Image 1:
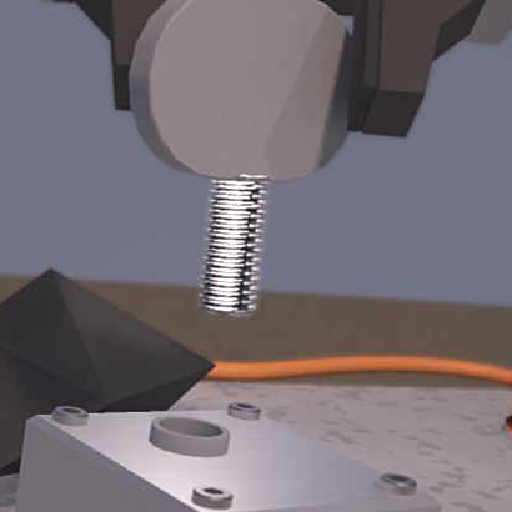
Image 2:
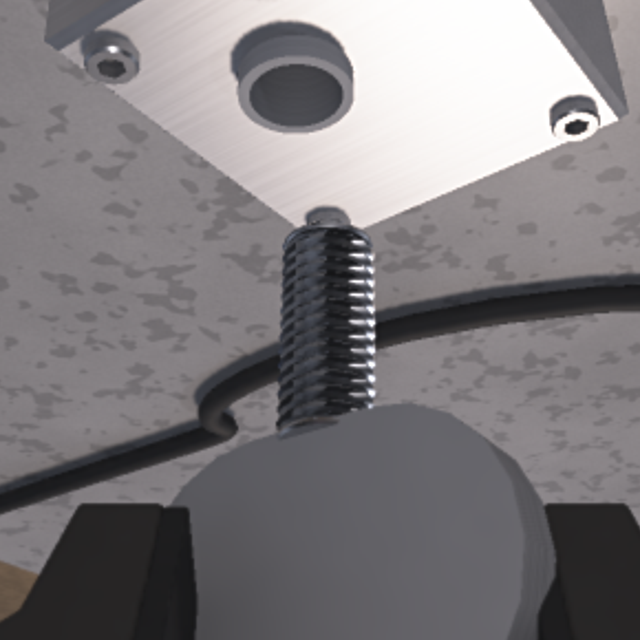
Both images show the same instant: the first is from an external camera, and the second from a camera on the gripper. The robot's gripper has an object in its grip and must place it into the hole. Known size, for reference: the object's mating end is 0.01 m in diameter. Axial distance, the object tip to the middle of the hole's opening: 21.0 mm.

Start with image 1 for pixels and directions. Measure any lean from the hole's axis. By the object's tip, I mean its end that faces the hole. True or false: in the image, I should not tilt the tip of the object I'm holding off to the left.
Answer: False
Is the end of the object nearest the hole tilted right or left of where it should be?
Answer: right
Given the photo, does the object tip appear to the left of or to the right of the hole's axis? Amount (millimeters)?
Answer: Right, 3.0 mm
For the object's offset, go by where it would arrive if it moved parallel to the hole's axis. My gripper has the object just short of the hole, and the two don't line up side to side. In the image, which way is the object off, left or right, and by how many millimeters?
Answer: Right, 3.0 mm
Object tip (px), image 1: (226, 310)
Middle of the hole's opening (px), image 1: (190, 427)
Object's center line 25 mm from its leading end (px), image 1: (242, 161)
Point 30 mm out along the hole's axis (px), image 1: (217, 255)
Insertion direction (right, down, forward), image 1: [-0.14, 0.97, 0.21]
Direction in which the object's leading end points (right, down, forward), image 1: [-0.10, 0.97, 0.21]
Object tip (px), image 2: (328, 244)
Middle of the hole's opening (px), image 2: (296, 96)
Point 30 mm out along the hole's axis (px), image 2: (303, 317)
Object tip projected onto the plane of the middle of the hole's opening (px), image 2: (322, 96)
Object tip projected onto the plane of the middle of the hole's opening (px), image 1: (208, 429)
